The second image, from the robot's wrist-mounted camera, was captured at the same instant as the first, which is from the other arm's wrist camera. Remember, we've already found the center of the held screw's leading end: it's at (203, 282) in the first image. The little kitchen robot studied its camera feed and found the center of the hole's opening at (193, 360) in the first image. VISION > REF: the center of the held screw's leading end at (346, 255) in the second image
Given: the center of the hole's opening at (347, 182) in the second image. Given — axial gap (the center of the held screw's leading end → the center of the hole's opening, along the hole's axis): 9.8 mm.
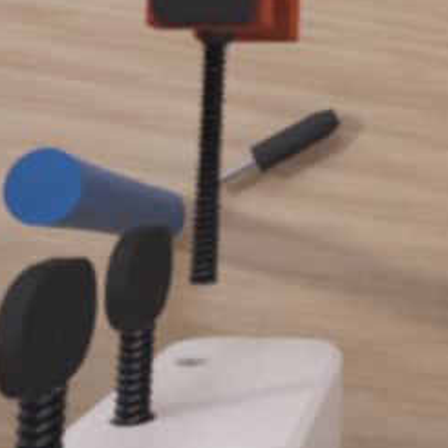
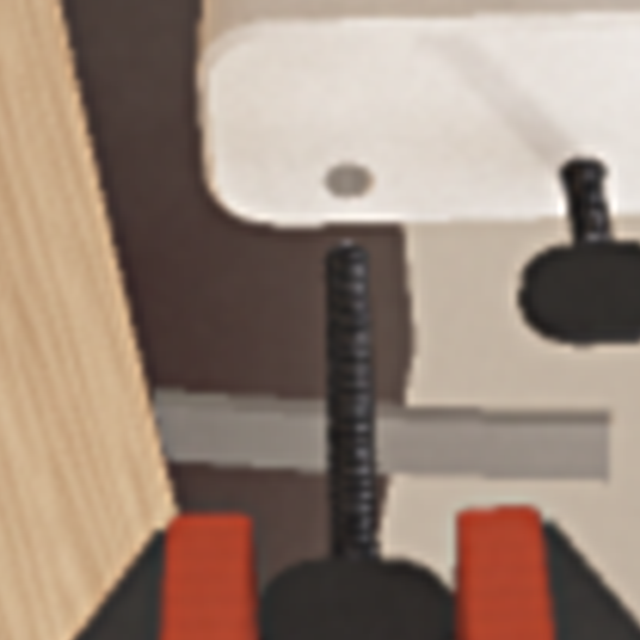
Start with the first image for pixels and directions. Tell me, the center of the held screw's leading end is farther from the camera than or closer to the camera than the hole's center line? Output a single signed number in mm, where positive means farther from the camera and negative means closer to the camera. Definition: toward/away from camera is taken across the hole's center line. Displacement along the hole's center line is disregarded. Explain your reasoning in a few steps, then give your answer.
The first image: tip at (203, 282), hole at (193, 360)
The second image: tip at (346, 255), hole at (347, 182)
Let g be the gap along the axis, d the offset away from the first image's camera, and s the offset to the right in the first image
s ≈ 0.8 mm
In the first image it looks 9.5 mm out along the axis: 0.97 g + 0.25 d = 9.5
In the second image it looks -0.3 mm across the axis (right is positive): -0.96 d - 0.26 s = -0.3
Solving: g = 9.8 mm, d = 0.1 mm
So: 0.1
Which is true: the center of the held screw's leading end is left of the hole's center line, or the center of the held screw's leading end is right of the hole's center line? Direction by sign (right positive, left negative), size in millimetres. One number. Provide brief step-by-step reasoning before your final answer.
Tip at (203, 282), hole at (193, 360)
Gap along the axis ≈ 9.8 mm
Pushed straight in, it lands at (199, 360)
Its miss has a component of 6.6 px right
Scale that way ≈ 7.88 px/mm
Offset = 6.6 / 7.88 = 0.8 mm
So: 0.8
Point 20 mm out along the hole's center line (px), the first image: (200, 204)
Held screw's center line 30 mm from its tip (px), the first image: (214, 57)
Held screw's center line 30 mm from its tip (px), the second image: (354, 543)
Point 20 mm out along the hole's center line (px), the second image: (352, 351)
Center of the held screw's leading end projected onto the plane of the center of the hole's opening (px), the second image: (344, 176)
